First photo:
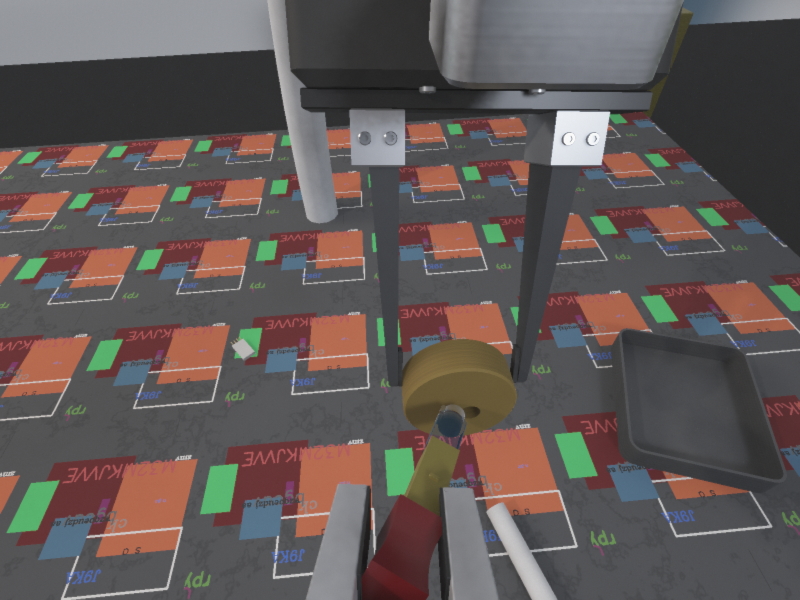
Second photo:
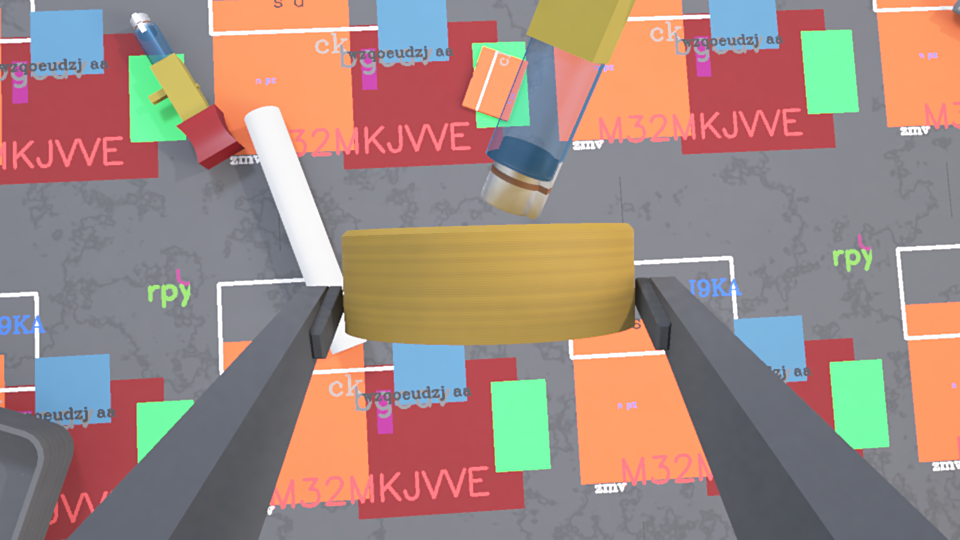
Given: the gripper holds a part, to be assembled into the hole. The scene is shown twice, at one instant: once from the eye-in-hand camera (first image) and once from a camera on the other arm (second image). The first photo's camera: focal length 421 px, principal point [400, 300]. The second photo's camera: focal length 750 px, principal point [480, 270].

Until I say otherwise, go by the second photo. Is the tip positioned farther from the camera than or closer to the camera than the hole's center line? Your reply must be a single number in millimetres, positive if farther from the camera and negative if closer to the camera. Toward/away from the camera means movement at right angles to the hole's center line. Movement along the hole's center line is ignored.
-5.6
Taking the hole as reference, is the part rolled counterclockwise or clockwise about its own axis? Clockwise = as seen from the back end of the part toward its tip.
clockwise
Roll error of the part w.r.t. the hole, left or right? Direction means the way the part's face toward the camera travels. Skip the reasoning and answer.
left
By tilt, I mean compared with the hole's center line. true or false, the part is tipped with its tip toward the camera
false
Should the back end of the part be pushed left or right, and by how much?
Left, 22°
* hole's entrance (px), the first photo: [469, 412]
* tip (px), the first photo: [454, 413]
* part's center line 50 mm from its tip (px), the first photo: [419, 509]
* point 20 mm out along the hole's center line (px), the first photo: [479, 457]
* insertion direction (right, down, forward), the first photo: [-0.06, -0.66, 0.75]
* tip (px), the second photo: [505, 204]
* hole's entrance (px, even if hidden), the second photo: [460, 228]
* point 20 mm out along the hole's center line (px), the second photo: [456, 110]
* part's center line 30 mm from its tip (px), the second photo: [580, 23]
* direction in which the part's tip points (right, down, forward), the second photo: [-0.36, 0.86, 0.36]
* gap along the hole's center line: 3.7 mm
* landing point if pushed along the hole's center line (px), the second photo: [505, 226]
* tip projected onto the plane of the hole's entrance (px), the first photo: [453, 405]
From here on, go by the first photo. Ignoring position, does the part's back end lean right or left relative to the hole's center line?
left
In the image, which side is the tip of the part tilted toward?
Right
